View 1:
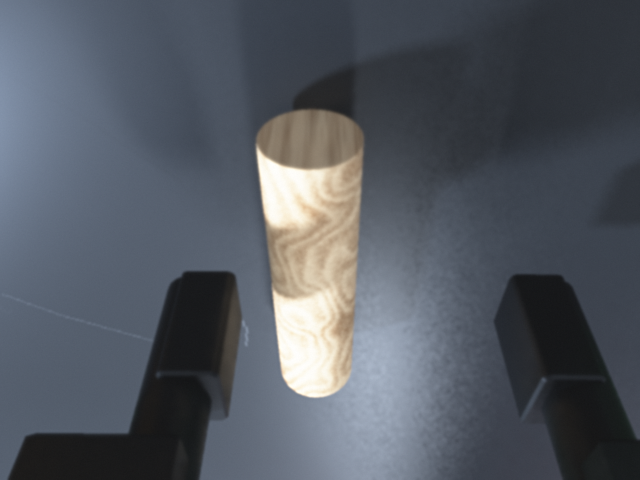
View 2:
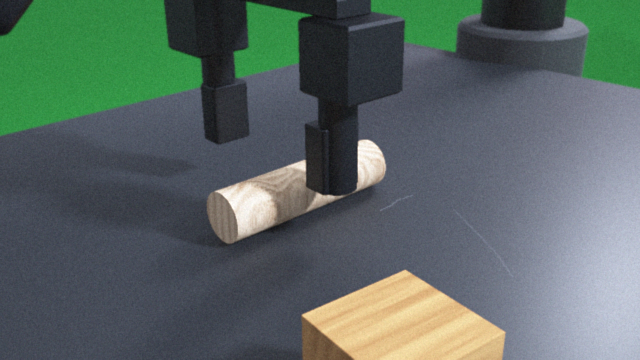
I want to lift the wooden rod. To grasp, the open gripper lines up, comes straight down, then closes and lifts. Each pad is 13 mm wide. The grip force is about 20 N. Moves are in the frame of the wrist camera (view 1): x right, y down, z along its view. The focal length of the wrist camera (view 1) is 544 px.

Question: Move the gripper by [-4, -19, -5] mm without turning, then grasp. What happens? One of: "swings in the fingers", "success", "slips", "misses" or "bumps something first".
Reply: success
